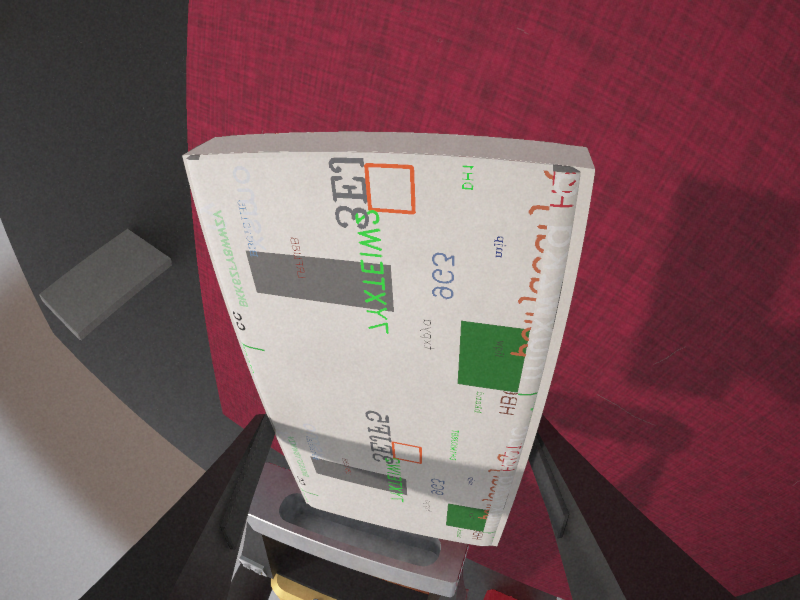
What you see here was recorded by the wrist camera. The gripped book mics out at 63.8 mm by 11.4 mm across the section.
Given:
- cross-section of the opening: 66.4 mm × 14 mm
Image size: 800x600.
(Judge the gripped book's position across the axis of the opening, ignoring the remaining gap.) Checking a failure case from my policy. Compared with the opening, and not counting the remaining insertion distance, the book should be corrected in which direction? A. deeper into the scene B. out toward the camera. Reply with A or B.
A

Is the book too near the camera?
Yes

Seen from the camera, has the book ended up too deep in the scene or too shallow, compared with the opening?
Too shallow

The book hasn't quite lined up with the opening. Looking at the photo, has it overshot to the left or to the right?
It has overshot to the right.

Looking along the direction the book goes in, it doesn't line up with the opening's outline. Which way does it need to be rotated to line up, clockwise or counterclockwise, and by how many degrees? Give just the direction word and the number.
clockwise 3

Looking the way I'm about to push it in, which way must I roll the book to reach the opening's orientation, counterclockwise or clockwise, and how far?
Clockwise, 3°.

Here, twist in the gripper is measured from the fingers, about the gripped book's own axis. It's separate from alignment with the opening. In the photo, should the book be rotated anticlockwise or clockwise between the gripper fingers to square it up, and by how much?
It should be rotated 17° anticlockwise between the fingers.

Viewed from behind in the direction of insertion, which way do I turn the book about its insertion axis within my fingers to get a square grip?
Anticlockwise
